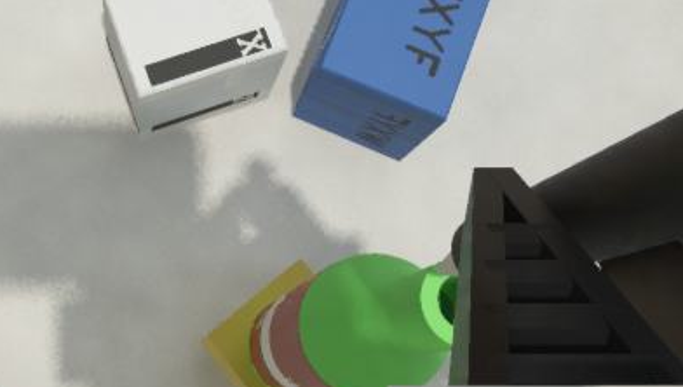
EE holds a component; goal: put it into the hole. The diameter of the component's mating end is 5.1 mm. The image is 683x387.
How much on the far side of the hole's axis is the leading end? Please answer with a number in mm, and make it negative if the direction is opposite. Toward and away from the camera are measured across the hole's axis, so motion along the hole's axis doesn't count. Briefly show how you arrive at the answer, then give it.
Leading end at [440, 270], hole at [466, 301]
Gap along the axis ≈ 0.1 mm
Pushed straight in, it lands at [440, 270]
Its miss has a component of 12.5 px toward the camera
Scale that way ≈ 8.74 px/mm
Offset = 12.5 / 8.74 = 1.4 mm
Answer: -1.4

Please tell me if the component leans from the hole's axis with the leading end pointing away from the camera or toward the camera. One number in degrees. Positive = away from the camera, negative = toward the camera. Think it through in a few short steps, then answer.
If it were straight, the component would be seen about 17° from end-on
It's seen about 17° from end-on
Its rear end leans 17 - 17 = 0°
Answer: 0

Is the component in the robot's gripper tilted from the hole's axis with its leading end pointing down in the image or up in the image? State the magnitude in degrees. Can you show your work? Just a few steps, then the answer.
Leading end at [440, 270]
50 mm back along its center line: [655, 186]
If it were straight, that would be at [655, 186]
The difference has a component of 0.0 px down in the image
At about 16.13 px/mm, that's 0.0 / 16.13 = 0.0 mm
Its rear end leans asin(0.0 / 50) = 0° that way
Answer: 0 deg
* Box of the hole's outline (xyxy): [437, 272, 494, 331]
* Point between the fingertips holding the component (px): [548, 200]
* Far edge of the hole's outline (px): [492, 293]
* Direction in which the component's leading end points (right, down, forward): [0.00, 0.32, 0.95]
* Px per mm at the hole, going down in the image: 9.5
